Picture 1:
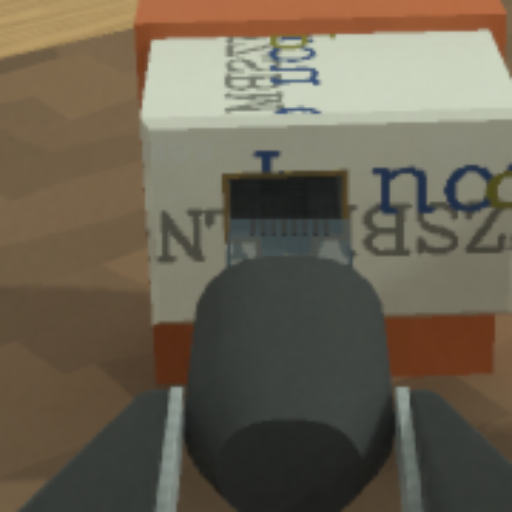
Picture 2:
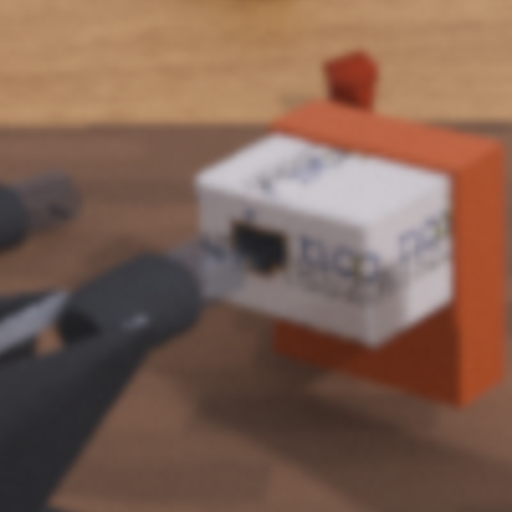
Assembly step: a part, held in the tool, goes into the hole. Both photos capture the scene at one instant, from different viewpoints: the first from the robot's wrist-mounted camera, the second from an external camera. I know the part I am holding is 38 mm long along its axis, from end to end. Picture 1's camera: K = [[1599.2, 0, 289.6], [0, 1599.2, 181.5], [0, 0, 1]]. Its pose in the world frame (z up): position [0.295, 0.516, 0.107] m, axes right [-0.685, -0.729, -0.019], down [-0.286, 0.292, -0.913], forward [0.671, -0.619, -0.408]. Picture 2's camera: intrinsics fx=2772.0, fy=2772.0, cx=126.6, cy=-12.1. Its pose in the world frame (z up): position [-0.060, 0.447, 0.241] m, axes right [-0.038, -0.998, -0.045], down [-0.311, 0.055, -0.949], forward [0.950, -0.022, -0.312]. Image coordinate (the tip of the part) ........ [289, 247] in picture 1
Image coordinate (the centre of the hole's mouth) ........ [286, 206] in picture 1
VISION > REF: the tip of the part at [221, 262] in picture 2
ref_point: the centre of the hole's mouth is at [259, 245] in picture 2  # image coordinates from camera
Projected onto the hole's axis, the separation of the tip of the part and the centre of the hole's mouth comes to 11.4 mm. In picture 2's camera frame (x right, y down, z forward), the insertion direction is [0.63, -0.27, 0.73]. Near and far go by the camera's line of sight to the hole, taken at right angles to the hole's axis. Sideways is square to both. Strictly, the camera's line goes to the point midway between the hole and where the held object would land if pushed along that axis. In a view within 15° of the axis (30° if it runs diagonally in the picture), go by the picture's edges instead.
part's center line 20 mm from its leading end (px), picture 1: [289, 351]
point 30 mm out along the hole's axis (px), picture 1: [295, 352]
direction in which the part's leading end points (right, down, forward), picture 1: [0.00, -0.41, 0.91]
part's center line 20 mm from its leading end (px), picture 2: [149, 300]
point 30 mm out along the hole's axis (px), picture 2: [157, 303]
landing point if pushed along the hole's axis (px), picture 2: [259, 240]
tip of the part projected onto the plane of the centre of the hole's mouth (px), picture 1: [286, 198]
